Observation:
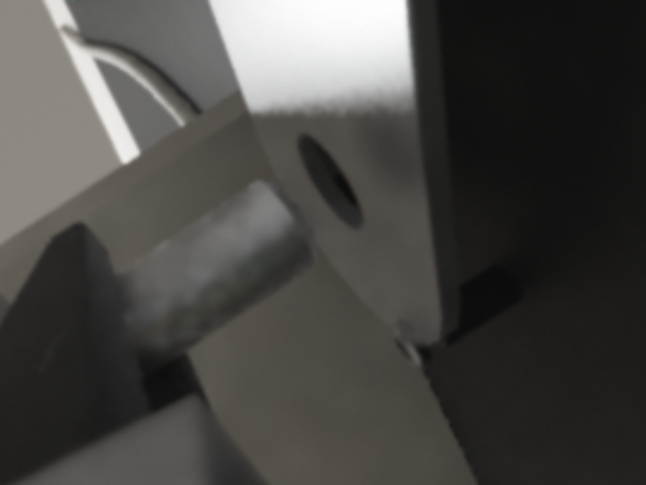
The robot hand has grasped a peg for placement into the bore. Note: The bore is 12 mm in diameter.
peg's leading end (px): [293, 218]
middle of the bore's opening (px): [329, 182]
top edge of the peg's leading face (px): [270, 184]
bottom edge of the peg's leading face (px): [316, 252]
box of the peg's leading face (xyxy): [270, 183, 317, 252]
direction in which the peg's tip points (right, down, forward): [0.83, -0.55, -0.04]
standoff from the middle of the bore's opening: 0.57 cm
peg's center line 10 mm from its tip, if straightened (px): [211, 271]
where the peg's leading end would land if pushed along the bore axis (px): [340, 188]
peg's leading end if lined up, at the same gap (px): [284, 211]
